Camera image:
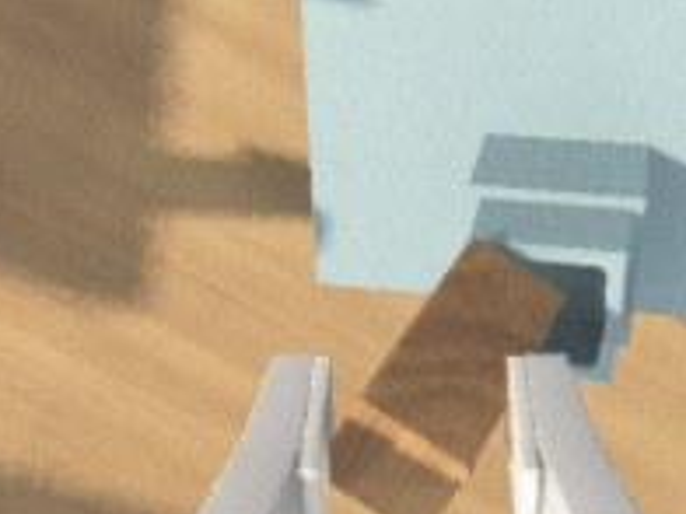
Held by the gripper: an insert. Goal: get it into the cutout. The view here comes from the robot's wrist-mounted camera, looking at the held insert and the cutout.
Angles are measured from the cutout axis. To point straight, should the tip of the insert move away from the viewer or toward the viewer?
away
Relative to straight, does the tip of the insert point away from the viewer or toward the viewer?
toward
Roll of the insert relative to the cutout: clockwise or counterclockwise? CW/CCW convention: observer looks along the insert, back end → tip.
clockwise
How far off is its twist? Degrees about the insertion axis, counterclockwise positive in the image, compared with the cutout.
-26
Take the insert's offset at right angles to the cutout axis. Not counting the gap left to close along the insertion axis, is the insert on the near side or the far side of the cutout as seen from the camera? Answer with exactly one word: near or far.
near
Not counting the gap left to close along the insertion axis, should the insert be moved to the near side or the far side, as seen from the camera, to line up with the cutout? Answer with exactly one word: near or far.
far
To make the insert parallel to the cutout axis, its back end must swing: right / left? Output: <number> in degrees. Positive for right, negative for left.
12
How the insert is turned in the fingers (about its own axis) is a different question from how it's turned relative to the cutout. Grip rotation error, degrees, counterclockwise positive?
-25°
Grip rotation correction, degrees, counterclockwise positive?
+25°
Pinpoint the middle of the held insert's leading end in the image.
(495, 302)
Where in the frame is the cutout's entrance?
(543, 314)
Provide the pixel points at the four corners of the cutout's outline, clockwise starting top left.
(485, 258), (608, 268), (598, 369), (482, 357)
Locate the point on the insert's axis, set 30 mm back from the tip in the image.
(419, 423)
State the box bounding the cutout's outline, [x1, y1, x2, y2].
[482, 258, 608, 369]
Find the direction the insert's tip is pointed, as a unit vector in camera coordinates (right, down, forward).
[0.38, -0.55, 0.74]
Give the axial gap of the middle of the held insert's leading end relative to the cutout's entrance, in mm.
2.6 mm
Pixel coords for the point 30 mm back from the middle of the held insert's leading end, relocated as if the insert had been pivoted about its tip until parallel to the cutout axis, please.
(466, 424)
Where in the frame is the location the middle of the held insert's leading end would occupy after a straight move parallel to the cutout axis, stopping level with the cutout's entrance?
(497, 293)
